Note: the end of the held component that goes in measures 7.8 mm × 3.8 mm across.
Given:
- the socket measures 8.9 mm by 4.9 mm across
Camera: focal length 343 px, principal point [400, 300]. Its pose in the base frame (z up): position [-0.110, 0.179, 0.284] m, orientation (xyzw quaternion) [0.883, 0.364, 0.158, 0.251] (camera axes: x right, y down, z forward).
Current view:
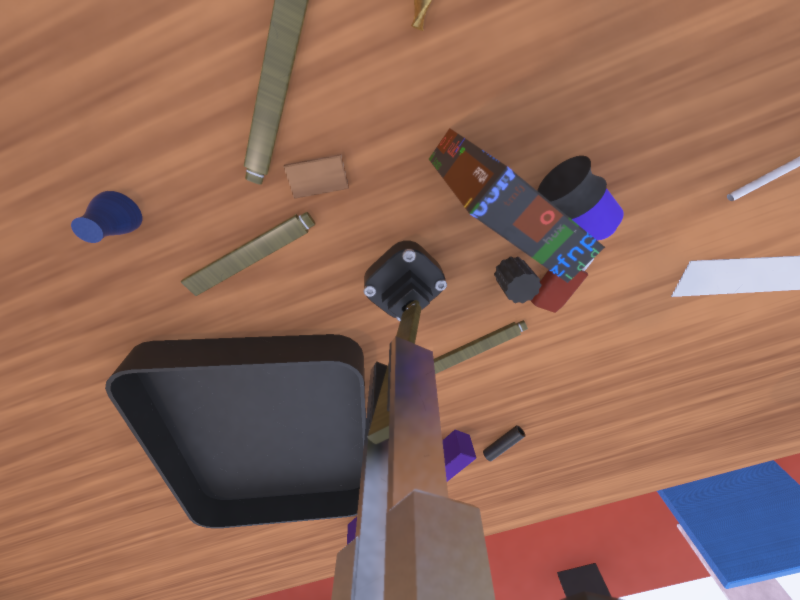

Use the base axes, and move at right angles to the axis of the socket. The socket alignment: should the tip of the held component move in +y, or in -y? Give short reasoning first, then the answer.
Move right ≈ -2.2 mm, along [0.54, 0.84, 0.00]
Move away from the camera ≈ 1.2 mm, along [0.84, -0.54, 0.00]
y: -2.2 × 0.84 + 1.2 × -0.54 = -2.5 mm
=> -y

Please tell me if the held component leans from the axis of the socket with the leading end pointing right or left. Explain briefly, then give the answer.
Leading end at [413, 305]
50 mm back along its center line: [397, 371]
If it were straight, that would be at [429, 376]
The difference has a component of 29.6 px left
At about 2.52 px/mm, that's 29.6 / 2.52 = 11.7 mm
Its back end leans asin(11.7 / 50) = 14° that way, so its leading end points right
=> right

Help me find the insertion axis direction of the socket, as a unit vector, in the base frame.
[0.00, 0.00, -1.00]

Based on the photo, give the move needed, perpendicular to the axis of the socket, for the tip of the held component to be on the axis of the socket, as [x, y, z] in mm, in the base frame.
[-0.2, -2.5, 0.0]

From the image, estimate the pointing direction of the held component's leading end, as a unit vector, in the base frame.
[0.21, 0.15, -0.97]

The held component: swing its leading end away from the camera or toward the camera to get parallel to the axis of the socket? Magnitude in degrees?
toward, 6 degrees

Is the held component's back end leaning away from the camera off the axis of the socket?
no

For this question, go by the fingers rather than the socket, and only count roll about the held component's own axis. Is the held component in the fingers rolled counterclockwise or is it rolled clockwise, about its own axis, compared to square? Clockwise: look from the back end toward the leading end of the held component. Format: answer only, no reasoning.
clockwise

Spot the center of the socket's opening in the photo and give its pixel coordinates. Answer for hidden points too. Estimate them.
[409, 306]

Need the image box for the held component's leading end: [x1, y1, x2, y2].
[406, 299, 419, 310]

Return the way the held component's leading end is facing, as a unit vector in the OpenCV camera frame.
[0.16, -0.51, 0.85]

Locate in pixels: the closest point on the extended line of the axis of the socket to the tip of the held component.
[409, 307]

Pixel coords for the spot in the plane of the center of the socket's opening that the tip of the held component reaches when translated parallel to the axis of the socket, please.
[413, 304]

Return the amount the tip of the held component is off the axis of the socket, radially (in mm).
2.5 mm
